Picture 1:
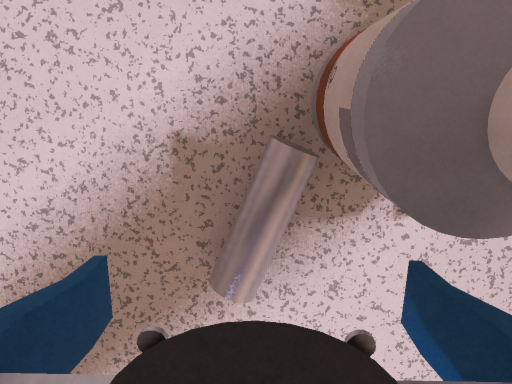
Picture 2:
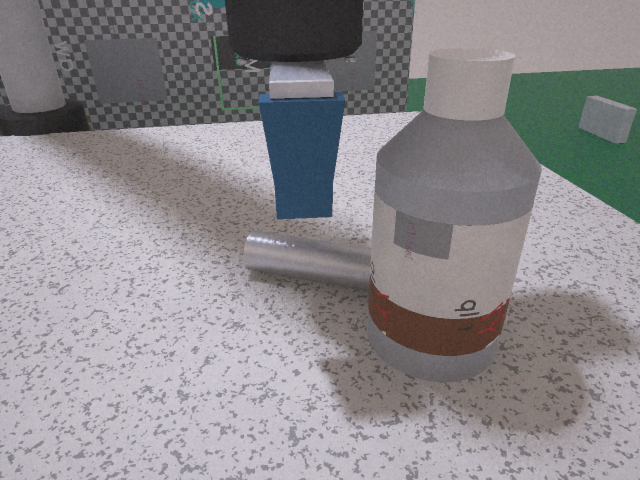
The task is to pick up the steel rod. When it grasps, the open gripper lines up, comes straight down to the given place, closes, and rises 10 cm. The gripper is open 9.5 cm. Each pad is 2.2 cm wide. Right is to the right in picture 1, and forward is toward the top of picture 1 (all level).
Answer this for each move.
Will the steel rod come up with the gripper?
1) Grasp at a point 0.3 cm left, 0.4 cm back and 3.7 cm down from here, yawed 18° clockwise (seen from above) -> No
